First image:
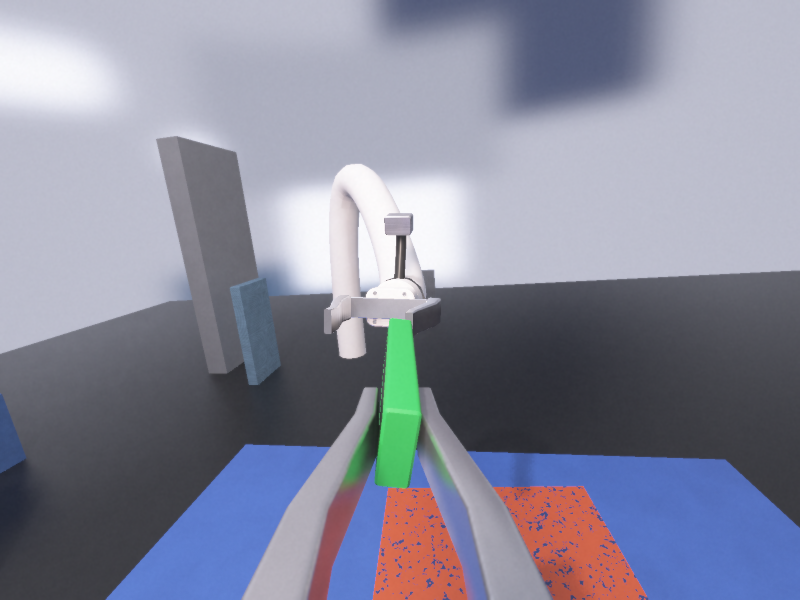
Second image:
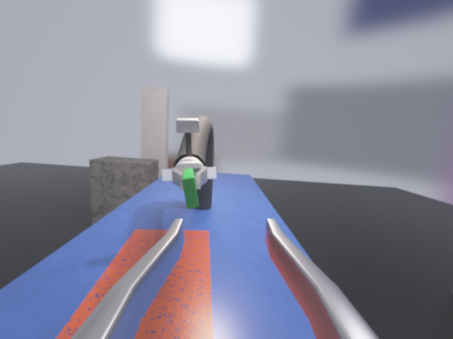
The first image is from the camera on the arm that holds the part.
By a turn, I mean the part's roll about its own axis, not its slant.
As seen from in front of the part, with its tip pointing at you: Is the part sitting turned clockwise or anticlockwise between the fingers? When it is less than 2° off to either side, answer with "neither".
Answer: anticlockwise
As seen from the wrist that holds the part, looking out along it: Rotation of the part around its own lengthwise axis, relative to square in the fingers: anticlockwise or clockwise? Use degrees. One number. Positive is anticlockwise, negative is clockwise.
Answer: -7.2
